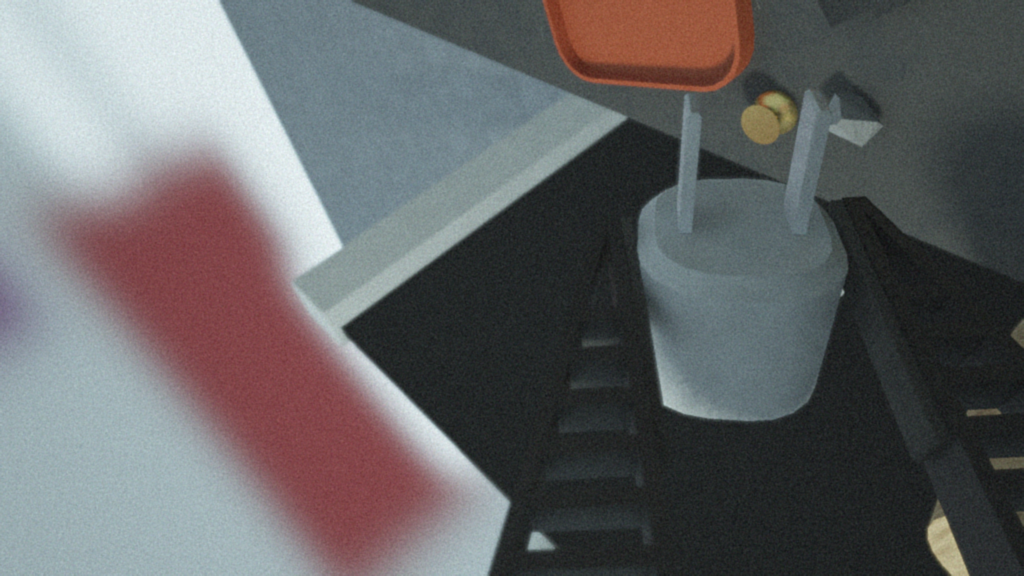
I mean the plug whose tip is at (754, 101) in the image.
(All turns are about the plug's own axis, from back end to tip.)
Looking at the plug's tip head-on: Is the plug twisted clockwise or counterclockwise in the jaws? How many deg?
9 degrees clockwise
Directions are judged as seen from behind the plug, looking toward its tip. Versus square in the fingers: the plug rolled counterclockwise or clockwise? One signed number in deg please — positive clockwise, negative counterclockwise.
-9
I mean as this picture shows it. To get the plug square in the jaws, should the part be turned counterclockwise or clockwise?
Counterclockwise
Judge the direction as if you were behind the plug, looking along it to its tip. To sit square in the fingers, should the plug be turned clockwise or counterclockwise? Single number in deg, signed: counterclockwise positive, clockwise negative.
-9
